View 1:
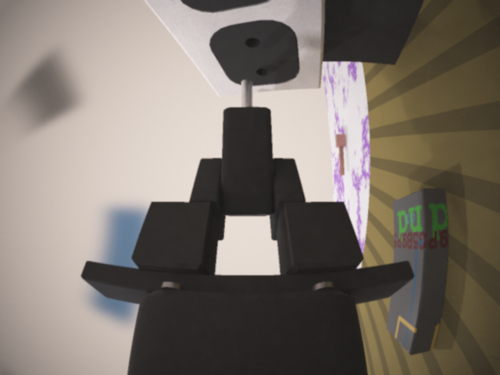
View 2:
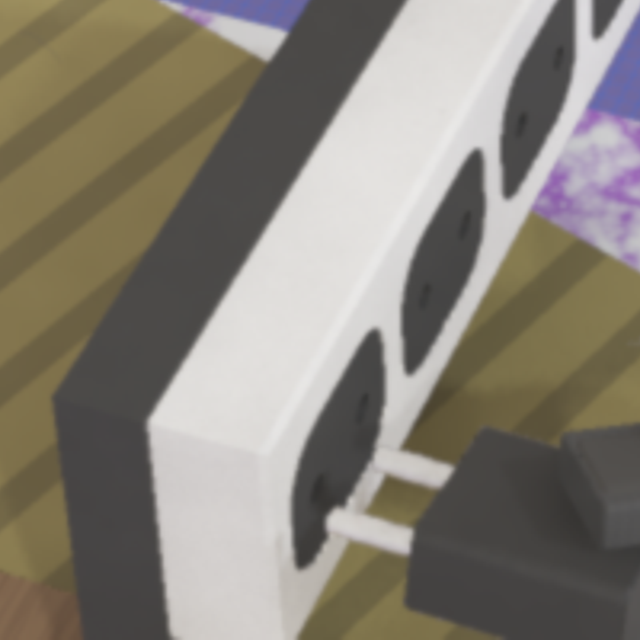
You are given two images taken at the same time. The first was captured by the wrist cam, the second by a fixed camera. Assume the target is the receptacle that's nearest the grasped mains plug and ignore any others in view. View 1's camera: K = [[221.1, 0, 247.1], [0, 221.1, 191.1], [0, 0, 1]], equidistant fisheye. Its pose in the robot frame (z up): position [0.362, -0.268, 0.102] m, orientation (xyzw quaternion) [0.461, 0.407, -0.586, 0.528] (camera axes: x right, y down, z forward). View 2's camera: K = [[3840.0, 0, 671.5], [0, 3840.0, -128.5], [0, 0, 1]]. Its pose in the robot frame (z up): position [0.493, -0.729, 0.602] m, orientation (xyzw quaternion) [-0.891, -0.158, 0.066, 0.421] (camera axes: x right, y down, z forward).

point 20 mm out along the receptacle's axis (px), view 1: [258, 99]
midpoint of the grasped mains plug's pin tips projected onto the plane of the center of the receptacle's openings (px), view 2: [305, 474]
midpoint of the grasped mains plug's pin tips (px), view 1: [246, 93]
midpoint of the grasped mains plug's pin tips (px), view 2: [353, 487]
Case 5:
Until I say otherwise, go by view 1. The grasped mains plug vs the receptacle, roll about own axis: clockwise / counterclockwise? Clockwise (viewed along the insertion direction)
clockwise
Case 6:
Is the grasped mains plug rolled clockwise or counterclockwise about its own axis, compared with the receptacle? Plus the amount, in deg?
clockwise, 14.1 deg
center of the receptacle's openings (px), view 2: [339, 448]
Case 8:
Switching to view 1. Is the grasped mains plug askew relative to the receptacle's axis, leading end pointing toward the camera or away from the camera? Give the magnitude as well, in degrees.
away, 0.7 deg
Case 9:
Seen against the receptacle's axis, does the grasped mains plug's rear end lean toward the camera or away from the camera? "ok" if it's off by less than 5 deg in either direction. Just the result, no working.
ok
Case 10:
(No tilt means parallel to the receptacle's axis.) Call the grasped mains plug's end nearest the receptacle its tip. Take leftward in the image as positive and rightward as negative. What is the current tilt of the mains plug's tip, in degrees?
1.5°
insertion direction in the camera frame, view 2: [-0.94, -0.22, 0.25]
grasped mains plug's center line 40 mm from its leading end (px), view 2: [583, 556]
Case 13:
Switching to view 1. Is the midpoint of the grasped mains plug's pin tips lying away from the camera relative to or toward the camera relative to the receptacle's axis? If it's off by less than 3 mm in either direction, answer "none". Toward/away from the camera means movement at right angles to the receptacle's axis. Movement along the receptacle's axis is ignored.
away
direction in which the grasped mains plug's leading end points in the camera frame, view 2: [-0.94, -0.24, 0.23]
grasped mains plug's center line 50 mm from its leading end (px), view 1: [247, 209]
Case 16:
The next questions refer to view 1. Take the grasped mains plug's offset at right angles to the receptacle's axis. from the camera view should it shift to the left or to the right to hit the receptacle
to the right
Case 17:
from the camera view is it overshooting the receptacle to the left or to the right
to the left
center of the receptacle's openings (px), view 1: [257, 58]
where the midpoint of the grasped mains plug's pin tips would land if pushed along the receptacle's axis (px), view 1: [247, 78]
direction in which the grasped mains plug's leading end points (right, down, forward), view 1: [-0.01, -0.99, 0.13]
